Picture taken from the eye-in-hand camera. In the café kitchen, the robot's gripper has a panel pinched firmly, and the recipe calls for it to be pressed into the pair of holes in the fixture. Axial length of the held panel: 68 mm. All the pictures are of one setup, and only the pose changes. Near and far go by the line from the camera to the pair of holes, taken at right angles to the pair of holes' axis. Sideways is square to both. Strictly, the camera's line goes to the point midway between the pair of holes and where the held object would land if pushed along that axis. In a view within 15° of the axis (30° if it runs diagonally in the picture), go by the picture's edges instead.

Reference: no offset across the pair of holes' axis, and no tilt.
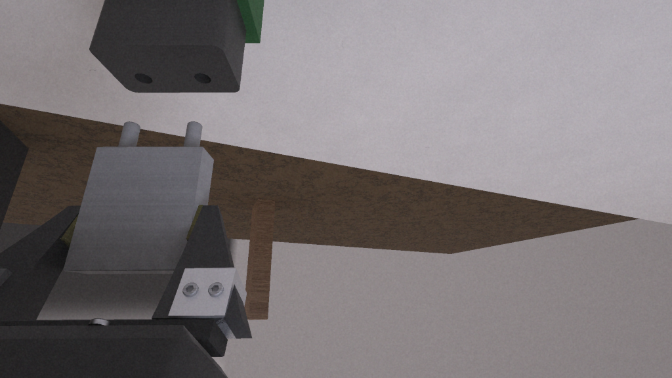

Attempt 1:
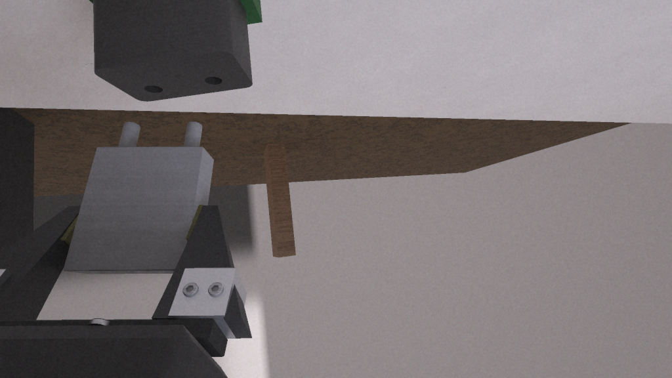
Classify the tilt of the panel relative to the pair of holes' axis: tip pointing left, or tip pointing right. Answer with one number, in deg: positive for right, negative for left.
11
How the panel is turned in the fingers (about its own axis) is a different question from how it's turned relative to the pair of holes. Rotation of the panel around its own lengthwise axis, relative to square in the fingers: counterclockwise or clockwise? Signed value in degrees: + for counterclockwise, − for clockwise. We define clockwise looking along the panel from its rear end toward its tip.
0
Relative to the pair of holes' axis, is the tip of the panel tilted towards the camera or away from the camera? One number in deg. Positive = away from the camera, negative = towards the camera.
8
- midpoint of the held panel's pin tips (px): [163, 124]
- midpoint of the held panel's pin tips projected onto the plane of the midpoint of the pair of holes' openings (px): [162, 88]
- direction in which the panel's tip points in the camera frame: [-0.01, -0.94, 0.34]

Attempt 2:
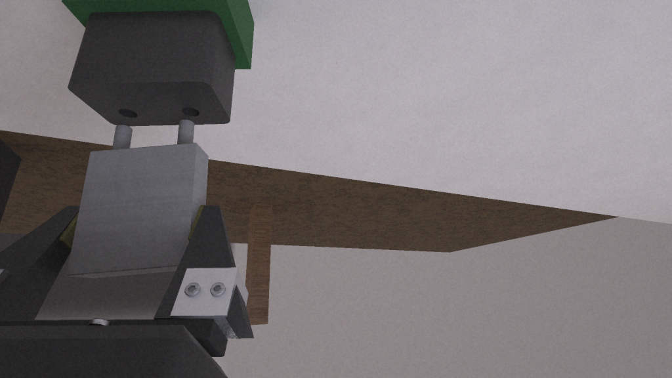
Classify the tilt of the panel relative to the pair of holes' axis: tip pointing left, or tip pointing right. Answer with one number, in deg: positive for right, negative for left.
-3
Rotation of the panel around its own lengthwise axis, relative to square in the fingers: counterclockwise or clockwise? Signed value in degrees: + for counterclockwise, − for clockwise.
1
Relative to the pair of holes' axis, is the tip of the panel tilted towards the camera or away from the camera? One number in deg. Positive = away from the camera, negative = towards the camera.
2
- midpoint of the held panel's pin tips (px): [155, 124]
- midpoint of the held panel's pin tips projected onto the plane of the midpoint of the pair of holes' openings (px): [157, 114]
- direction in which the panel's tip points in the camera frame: [-0.09, -0.94, 0.34]

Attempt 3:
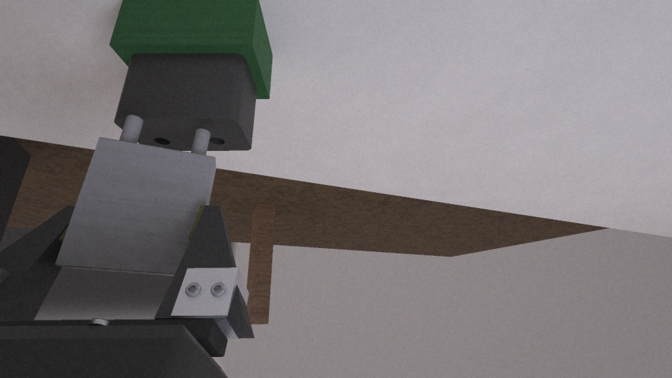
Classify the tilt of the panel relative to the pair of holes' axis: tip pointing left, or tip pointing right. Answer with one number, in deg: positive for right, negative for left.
3
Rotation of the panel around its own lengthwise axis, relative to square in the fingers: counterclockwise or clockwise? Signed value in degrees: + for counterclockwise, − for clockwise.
-18
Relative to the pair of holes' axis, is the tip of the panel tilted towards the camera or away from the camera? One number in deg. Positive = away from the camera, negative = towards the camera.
-2
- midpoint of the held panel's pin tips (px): [170, 124]
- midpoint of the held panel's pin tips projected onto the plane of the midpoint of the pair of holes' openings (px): [171, 120]
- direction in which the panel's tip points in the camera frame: [0.06, -0.94, 0.34]

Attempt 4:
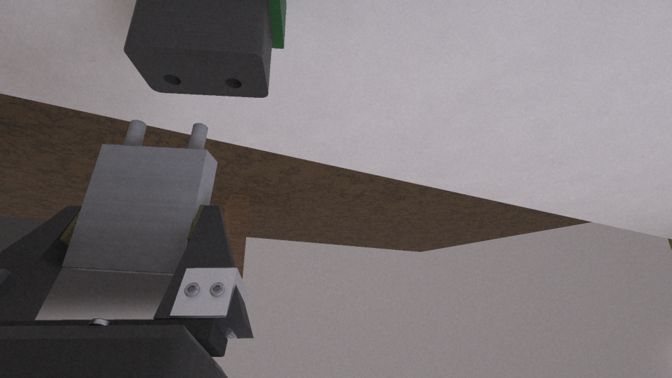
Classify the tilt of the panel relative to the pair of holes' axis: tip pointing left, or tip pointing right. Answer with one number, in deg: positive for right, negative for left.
3
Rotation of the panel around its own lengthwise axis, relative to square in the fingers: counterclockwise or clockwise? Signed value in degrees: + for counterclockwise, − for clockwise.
0
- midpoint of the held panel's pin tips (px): [170, 124]
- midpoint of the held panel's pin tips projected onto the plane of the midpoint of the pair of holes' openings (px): [178, 81]
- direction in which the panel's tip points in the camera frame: [0.05, -0.94, 0.33]
